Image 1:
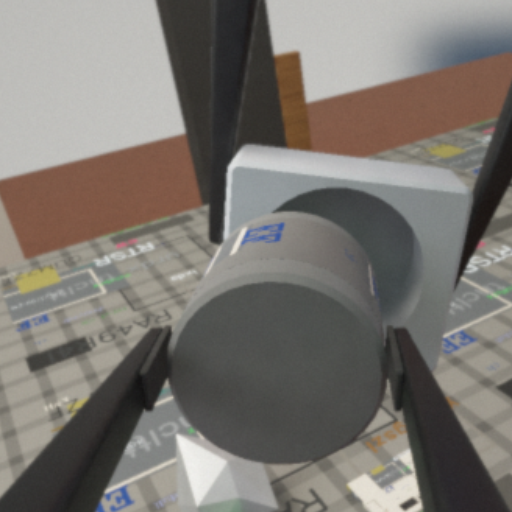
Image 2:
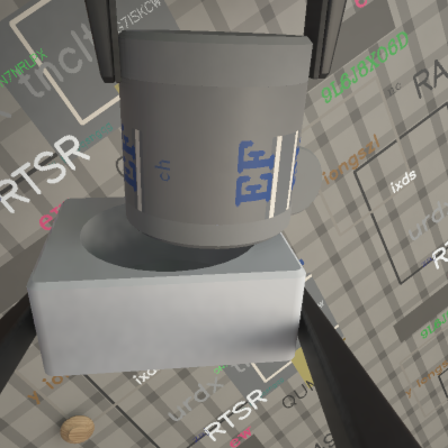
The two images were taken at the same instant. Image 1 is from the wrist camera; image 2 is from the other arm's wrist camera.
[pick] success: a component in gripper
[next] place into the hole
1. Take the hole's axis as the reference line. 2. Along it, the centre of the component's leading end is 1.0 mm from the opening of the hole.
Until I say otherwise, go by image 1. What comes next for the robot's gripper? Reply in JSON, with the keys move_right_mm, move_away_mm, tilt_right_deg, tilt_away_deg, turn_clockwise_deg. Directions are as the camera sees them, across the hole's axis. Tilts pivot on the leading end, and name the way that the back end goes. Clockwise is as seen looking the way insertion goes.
{"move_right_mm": 15.8, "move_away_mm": -7.3, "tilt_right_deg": 1, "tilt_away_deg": -1, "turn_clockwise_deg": 0}

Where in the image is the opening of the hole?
(335, 275)

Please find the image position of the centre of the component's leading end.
(292, 293)

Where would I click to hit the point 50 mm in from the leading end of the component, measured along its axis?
(281, 355)

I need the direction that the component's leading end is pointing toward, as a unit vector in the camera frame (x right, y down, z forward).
[0.01, -0.43, 0.90]

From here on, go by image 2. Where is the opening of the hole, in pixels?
(170, 228)

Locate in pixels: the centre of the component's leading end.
(207, 216)

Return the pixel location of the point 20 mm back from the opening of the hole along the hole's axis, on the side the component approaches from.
(168, 177)

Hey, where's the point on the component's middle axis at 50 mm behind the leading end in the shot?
(213, 80)

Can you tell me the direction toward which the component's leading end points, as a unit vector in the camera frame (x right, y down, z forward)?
[-0.03, 0.88, 0.48]

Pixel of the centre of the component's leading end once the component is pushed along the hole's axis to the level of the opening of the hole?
(207, 218)

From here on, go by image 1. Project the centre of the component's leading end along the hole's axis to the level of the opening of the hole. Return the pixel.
(292, 292)
